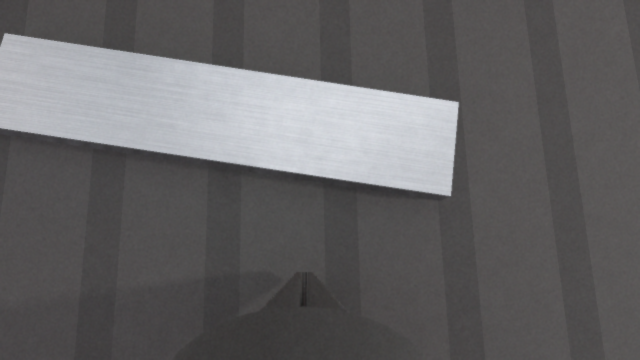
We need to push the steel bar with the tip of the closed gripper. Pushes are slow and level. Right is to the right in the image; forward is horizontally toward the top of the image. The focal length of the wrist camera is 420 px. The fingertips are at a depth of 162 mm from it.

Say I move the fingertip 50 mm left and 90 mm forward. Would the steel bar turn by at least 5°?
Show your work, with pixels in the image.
The push goes from (304, 276) to (189, 59).
In the image, it goes mostly up.
The center of mass is at (225, 118).
The push's line passes through the center of mass.
Pushing up, through the center of mass, slides it with almost no turn.
Answer: No.

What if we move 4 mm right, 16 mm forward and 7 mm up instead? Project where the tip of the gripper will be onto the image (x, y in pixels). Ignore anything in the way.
(315, 233)

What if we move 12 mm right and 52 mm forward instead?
(334, 147)

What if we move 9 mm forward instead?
(304, 253)

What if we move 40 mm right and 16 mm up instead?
(419, 277)
